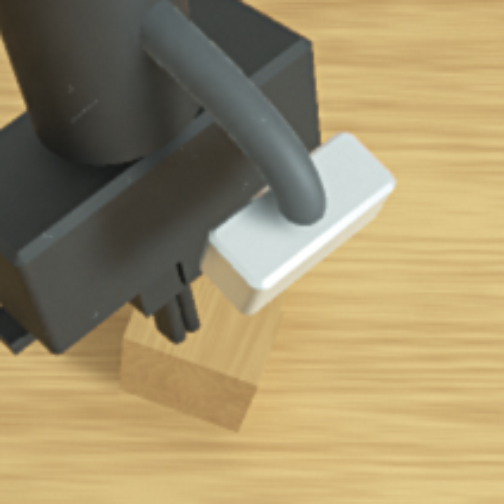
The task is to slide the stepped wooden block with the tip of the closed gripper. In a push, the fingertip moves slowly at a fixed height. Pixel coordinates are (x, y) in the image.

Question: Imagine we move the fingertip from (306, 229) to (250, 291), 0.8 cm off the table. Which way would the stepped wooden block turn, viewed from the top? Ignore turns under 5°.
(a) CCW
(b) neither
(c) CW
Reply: b
